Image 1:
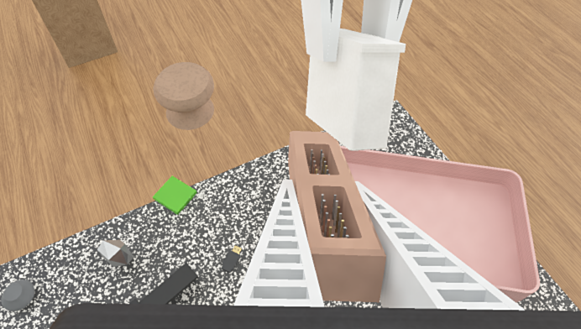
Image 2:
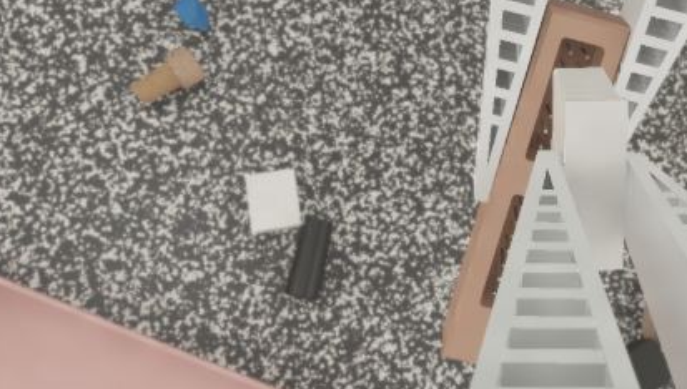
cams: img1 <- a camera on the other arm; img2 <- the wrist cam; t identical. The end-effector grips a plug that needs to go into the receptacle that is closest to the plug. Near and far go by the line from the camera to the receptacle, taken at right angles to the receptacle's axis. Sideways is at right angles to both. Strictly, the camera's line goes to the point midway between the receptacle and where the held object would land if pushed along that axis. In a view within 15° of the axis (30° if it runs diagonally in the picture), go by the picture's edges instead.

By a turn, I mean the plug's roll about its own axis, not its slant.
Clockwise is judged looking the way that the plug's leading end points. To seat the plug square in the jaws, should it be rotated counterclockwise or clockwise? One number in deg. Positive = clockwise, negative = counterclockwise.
3
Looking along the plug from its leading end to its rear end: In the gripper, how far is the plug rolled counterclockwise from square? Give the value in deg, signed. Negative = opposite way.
-3
